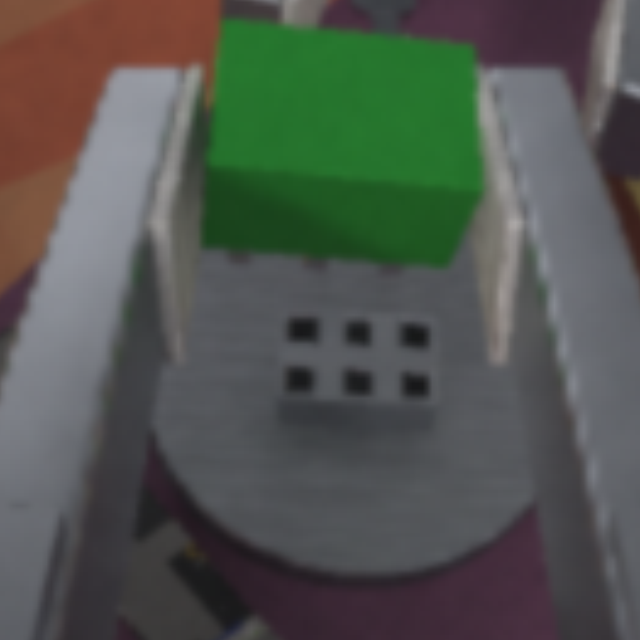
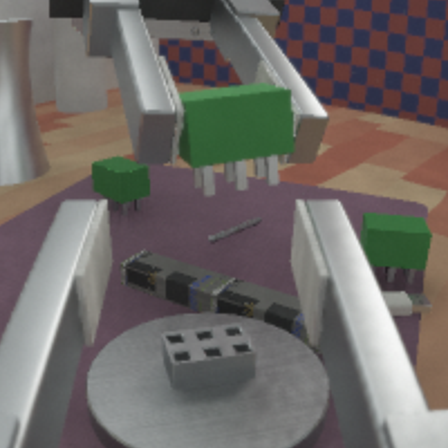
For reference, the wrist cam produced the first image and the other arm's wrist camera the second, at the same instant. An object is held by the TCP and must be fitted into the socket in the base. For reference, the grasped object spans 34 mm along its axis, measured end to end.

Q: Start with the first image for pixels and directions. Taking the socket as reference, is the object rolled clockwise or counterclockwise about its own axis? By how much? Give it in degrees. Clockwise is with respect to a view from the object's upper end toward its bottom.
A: 1 degree counterclockwise
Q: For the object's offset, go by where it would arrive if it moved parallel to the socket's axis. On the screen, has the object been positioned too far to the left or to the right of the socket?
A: It has been positioned too far to the left.
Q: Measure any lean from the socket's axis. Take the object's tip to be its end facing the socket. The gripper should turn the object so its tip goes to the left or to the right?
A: So the tip goes to the right.
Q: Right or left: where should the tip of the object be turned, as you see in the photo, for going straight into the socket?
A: right
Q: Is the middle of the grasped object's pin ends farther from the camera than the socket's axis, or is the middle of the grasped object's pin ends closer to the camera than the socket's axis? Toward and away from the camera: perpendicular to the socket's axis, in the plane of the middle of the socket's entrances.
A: closer
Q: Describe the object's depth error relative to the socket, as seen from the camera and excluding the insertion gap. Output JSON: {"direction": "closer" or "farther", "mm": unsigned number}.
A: {"direction": "closer", "mm": 11.1}
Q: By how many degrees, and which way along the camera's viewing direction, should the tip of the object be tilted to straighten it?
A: 4° toward the camera
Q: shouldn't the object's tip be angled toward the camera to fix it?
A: yes
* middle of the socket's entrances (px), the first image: (359, 355)
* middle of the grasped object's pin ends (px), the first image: (315, 227)
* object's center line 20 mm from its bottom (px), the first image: (333, 158)
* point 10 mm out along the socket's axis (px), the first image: (363, 332)
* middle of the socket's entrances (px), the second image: (208, 342)
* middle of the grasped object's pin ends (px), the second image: (235, 184)
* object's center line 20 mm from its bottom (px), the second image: (231, 131)
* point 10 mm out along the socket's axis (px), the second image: (209, 321)
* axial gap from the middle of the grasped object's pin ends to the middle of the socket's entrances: 60.9 mm
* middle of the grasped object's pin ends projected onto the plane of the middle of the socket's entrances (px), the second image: (230, 325)
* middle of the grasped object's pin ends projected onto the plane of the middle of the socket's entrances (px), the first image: (301, 395)
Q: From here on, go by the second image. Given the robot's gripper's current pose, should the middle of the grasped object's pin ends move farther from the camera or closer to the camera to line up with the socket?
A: closer
